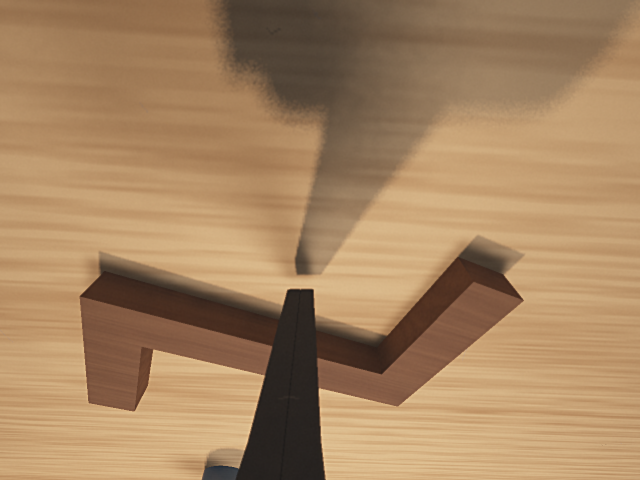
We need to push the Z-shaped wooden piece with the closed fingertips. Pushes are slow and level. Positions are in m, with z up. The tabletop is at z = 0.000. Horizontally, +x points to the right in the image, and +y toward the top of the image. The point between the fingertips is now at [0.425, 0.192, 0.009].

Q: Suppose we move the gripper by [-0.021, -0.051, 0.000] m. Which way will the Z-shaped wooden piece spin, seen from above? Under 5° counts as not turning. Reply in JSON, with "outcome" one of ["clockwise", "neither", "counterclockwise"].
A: {"outcome": "neither"}
